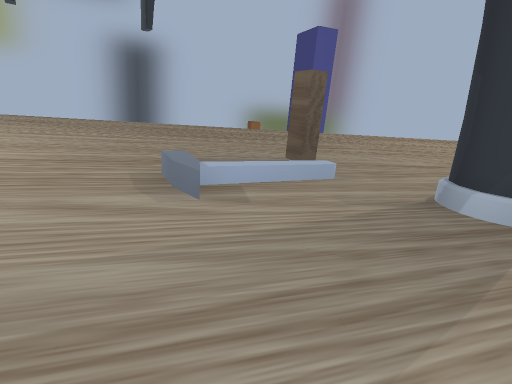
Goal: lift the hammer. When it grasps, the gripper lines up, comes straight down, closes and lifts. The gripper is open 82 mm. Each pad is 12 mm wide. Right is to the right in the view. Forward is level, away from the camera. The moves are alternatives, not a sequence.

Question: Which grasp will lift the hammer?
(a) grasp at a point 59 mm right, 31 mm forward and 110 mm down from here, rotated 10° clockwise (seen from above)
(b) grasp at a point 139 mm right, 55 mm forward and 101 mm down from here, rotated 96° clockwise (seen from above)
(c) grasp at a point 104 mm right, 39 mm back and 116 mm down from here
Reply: (a)

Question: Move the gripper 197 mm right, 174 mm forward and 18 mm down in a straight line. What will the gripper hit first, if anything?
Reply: The tall block

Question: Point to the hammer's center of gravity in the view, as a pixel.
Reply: (192, 169)

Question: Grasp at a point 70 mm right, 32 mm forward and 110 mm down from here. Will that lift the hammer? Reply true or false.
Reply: true

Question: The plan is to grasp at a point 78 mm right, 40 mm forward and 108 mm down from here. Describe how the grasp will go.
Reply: It's held firmly, and lifts cleanly.

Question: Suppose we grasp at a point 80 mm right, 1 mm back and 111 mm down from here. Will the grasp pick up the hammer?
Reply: No.

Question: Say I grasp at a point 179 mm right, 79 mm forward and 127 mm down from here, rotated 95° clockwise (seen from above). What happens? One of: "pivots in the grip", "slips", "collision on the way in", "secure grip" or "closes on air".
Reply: collision on the way in

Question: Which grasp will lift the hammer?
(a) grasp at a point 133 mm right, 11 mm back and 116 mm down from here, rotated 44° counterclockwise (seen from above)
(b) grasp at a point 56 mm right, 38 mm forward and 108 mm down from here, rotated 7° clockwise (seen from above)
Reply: (b)

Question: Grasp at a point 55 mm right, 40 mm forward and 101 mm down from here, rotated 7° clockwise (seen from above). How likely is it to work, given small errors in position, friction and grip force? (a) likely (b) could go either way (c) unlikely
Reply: b
